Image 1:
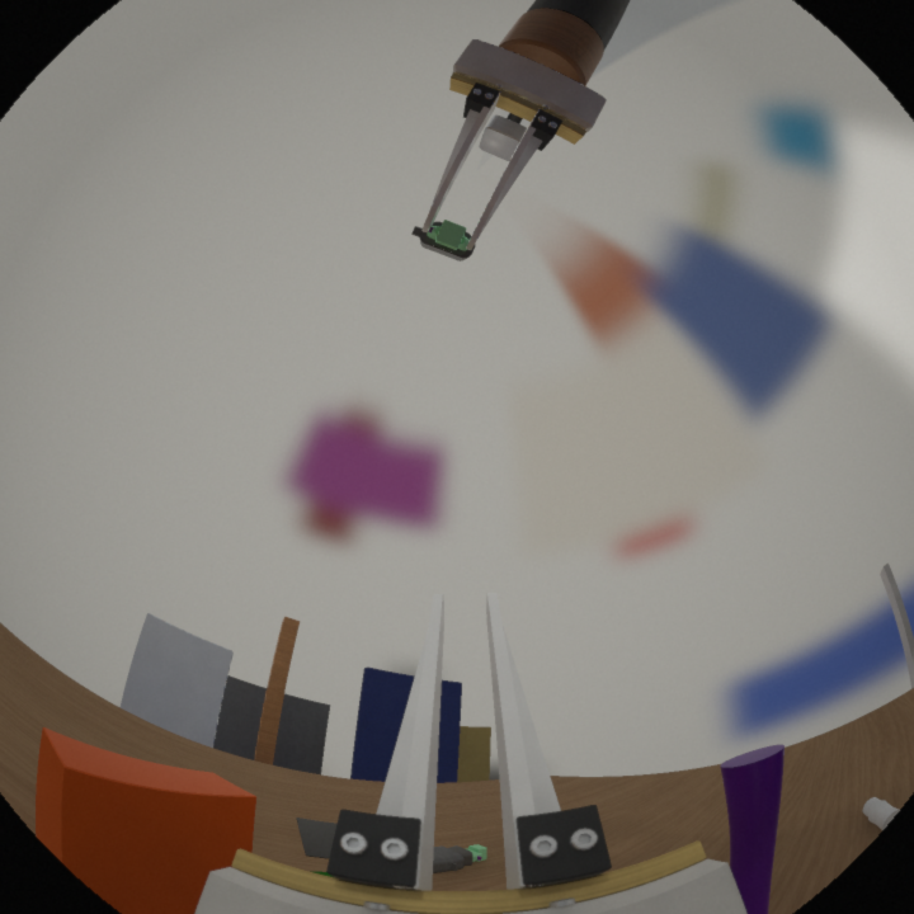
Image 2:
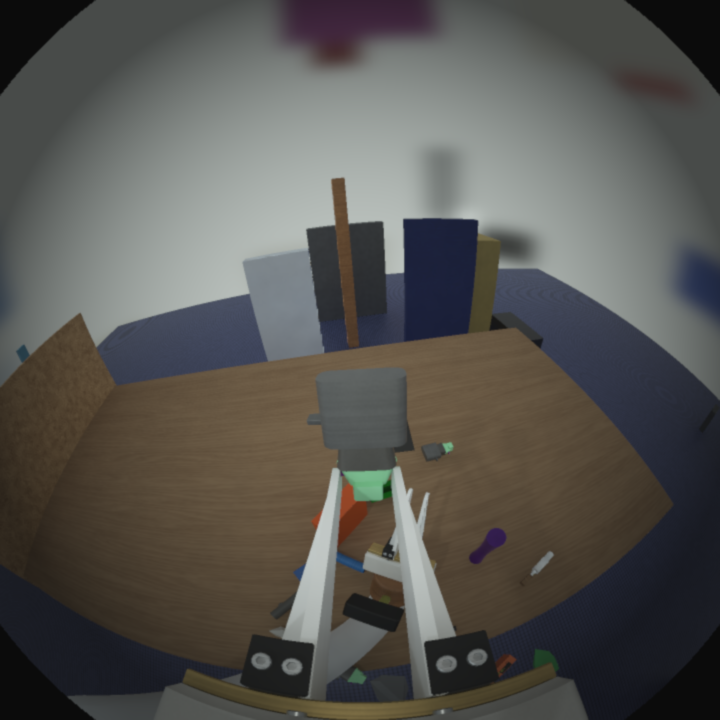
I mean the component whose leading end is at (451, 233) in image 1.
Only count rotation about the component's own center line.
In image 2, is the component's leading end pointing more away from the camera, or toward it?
away
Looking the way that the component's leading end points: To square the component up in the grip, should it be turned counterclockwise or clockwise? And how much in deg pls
counterclockwise, 1 deg
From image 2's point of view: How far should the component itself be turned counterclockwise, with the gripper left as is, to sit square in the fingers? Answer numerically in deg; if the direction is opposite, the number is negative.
1
